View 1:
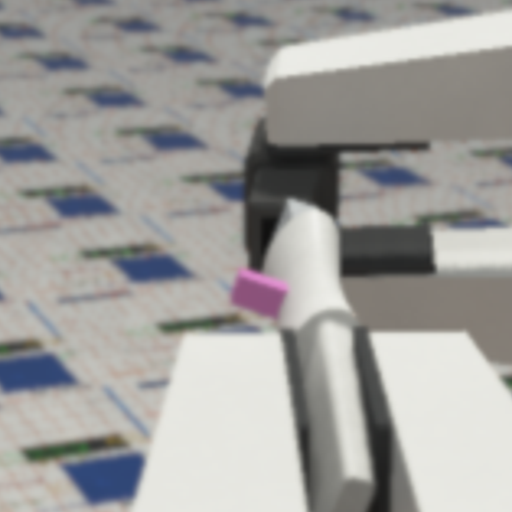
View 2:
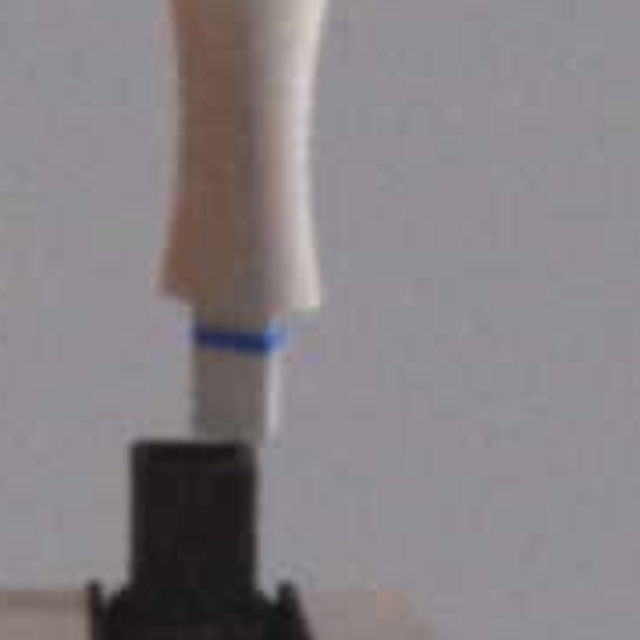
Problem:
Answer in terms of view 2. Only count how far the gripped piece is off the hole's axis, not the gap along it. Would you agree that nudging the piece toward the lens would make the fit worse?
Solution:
Yes
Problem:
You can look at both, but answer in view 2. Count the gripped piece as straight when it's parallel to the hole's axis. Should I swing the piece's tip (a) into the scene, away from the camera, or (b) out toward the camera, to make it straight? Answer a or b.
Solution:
b
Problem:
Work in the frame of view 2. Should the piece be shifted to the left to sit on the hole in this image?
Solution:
Yes
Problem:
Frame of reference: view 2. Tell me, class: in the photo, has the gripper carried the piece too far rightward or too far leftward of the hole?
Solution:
It has carried it too far rightward.
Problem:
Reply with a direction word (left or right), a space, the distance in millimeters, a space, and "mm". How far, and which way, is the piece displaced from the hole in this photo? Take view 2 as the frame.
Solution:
right 3 mm
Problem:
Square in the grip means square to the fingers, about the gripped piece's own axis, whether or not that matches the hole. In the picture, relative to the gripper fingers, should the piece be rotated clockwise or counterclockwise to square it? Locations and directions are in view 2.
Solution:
It should be rotated counterclockwise.
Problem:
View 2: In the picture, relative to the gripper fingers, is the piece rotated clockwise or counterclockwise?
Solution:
It's rotated clockwise.
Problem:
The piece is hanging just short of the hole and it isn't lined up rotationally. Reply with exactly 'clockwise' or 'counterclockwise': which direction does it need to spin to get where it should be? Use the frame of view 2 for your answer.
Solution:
counterclockwise
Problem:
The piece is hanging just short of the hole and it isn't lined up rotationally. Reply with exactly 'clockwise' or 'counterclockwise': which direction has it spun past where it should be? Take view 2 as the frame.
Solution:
clockwise
